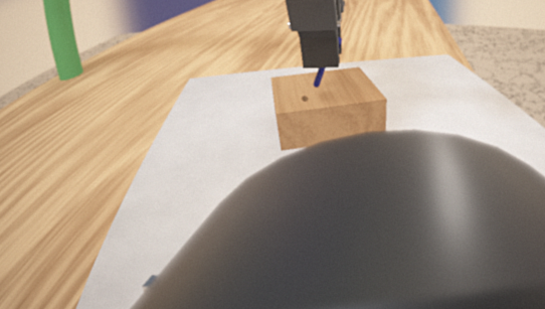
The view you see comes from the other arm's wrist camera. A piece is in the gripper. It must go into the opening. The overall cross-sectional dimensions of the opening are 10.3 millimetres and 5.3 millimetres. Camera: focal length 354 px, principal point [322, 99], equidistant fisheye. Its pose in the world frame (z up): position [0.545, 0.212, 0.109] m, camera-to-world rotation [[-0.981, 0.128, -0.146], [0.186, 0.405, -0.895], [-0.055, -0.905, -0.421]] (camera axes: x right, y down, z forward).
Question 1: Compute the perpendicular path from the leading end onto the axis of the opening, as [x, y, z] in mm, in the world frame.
[9.2, -0.4, 0.0]
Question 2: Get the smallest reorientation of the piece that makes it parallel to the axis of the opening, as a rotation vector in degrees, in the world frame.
[6, 20, 0]
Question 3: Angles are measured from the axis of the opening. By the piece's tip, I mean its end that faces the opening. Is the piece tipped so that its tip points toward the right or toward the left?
Its tip points toward the left.
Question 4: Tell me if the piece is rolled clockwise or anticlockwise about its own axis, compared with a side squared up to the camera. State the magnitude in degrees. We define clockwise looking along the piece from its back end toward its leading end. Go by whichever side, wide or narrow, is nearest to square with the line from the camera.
Hard to tell from this view: probably between 30° clockwise and 5° anticlockwise. A closer look or another angle would help.
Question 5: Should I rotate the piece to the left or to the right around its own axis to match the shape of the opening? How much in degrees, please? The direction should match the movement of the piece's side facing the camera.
Hard to tell from this view: probably between 3° right and 38° right. A closer look or another angle would help.
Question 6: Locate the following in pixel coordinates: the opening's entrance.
[304, 98]
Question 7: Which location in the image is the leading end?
[316, 85]
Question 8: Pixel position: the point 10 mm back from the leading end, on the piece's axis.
[320, 72]
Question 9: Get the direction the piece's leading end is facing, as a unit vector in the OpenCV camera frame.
[-0.30, 0.85, 0.44]
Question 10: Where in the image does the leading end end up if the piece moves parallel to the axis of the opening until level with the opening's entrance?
[317, 97]
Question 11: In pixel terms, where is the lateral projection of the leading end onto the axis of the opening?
[303, 86]
